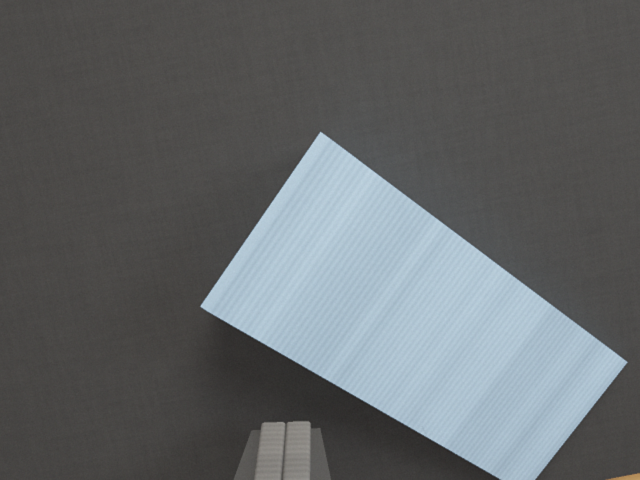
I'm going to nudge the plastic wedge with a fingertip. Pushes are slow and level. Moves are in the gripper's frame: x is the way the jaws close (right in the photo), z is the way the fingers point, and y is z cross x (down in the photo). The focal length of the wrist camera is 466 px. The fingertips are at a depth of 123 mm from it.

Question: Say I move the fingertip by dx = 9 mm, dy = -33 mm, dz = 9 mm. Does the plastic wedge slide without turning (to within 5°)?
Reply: No
